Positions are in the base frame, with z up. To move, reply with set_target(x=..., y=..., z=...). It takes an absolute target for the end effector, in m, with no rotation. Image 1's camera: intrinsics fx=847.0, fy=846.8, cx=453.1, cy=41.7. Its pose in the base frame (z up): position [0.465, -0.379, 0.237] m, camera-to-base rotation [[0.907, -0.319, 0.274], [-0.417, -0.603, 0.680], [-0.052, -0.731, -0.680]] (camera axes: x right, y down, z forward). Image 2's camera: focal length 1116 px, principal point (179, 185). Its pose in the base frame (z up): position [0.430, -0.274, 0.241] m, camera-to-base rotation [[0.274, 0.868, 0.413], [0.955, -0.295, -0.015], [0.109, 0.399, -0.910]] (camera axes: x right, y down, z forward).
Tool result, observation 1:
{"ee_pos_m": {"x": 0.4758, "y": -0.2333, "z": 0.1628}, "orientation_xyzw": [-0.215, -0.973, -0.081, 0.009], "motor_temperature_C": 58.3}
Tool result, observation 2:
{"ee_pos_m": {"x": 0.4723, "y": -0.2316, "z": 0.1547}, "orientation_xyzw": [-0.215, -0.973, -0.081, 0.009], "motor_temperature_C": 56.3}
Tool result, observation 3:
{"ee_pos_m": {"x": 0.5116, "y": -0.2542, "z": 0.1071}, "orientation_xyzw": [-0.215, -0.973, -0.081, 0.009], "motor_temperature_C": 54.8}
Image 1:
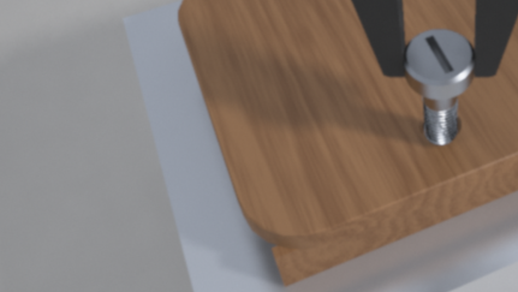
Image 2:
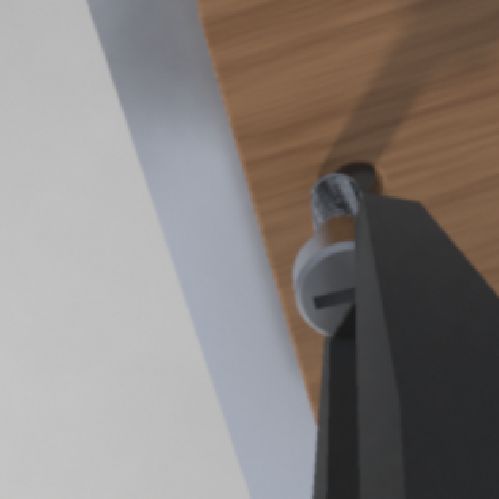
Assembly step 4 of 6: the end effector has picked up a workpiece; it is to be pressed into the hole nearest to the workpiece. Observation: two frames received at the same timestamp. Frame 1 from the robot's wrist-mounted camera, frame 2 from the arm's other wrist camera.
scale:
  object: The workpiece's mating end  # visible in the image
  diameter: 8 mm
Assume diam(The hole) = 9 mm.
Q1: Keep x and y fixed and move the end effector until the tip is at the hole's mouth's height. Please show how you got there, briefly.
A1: Now at {"x": 0.5116, "y": -0.2542, "z": 0.1071}
Move by {"x": 0.0000, "y": 0.0000, "z": -0.0023}
x: 0.5116 + 0.0000 = 0.5116
y: -0.2542 + 0.0000 = -0.2542
z: 0.1071 - 0.0023 = 0.1048
So: set_target(x=0.5116, y=-0.2542, z=0.1048)
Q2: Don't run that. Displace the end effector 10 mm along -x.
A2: set_target(x=0.5016, y=-0.2542, z=0.1071)
